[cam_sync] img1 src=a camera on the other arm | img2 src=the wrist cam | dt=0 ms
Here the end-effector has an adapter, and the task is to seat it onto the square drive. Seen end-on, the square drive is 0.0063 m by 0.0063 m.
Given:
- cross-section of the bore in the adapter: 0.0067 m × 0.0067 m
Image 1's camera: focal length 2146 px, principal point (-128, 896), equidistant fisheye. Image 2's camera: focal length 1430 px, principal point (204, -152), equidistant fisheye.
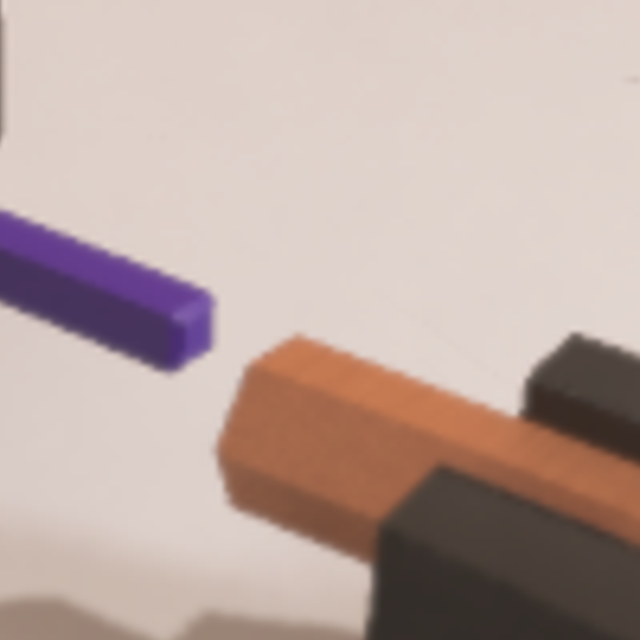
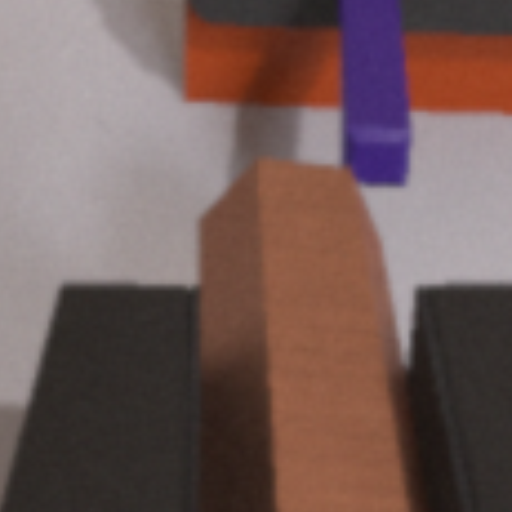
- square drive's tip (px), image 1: (198, 337)

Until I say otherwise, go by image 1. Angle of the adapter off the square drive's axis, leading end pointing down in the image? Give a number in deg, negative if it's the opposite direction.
3
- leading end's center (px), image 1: (260, 419)
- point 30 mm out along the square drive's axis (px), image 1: (487, 464)
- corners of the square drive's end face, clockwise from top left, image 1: (182, 323), (217, 301), (215, 350), (180, 373)
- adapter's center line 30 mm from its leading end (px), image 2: (311, 468)
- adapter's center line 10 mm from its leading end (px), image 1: (364, 460)
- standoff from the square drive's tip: 12.2 mm
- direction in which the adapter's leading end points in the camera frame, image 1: [-0.77, -0.43, 0.47]

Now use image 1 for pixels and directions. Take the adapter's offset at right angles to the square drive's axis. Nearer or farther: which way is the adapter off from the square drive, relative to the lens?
Nearer

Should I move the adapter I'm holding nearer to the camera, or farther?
I should move it farther.
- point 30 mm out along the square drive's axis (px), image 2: (384, 363)
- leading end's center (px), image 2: (290, 228)

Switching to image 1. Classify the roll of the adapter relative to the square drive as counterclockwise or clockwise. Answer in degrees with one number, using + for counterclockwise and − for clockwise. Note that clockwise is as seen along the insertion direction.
-7

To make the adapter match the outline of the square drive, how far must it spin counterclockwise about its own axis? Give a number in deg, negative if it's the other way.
7
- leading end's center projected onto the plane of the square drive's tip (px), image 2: (294, 157)
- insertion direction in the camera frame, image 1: [-0.72, -0.47, 0.51]
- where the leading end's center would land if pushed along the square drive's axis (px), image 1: (146, 369)
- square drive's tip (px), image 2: (376, 162)

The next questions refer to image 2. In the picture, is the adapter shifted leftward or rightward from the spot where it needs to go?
It's shifted leftward.

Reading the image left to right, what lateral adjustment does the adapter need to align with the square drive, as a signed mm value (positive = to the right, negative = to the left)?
+7.6 mm
